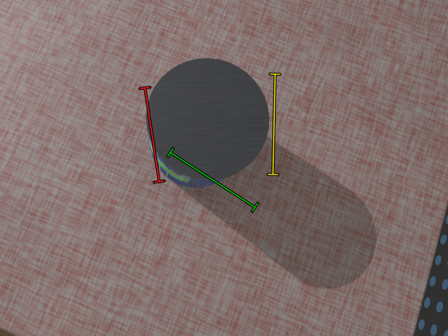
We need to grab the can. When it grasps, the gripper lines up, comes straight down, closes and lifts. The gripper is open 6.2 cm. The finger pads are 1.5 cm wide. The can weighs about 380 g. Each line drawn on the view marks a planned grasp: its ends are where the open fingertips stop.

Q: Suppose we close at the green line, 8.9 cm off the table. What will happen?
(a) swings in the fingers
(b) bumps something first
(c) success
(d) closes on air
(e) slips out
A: b
